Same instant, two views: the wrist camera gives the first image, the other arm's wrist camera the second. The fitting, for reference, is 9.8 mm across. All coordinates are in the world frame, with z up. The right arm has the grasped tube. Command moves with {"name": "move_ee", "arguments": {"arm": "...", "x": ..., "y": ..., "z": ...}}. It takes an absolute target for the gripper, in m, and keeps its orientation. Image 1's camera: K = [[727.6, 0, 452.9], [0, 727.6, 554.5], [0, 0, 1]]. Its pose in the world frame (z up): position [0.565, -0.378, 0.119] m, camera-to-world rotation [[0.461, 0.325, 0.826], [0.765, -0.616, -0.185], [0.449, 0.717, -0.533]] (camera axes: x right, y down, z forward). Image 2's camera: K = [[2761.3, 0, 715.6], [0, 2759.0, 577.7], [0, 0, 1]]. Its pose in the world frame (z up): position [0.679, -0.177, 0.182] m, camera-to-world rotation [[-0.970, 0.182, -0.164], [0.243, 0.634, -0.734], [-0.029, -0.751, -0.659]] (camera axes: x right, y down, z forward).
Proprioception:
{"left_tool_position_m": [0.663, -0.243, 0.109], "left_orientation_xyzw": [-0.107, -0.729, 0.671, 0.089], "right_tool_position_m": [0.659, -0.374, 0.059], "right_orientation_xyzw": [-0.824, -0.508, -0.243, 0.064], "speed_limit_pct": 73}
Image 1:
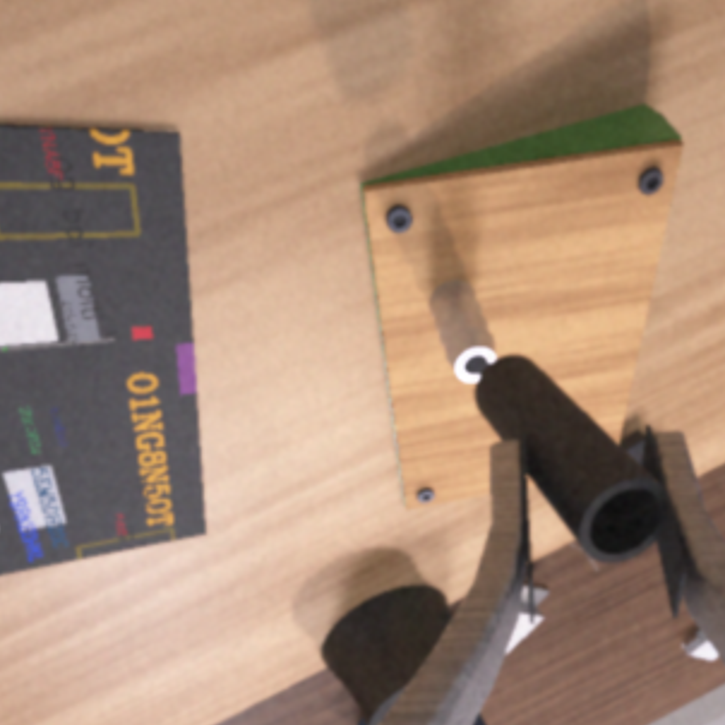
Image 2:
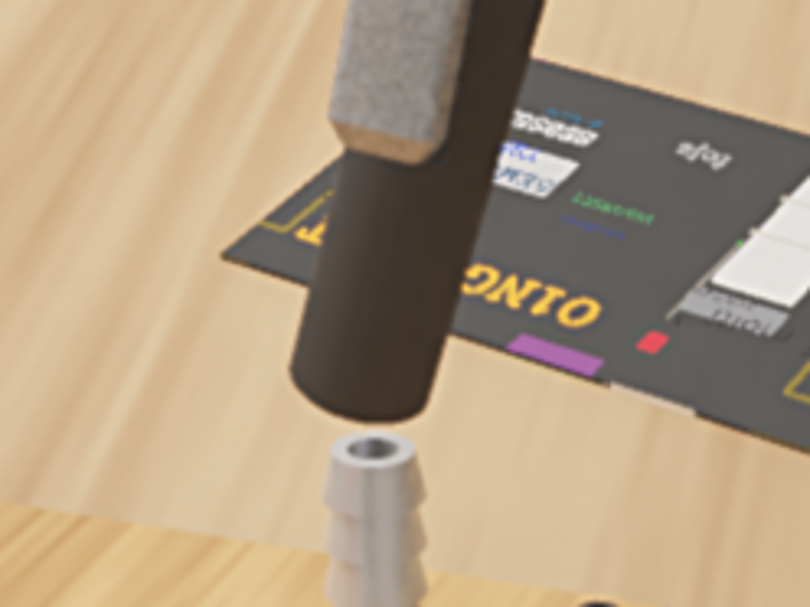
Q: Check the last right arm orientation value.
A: [-0.824, -0.508, -0.243, 0.064]

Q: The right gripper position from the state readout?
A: [0.659, -0.374, 0.059]
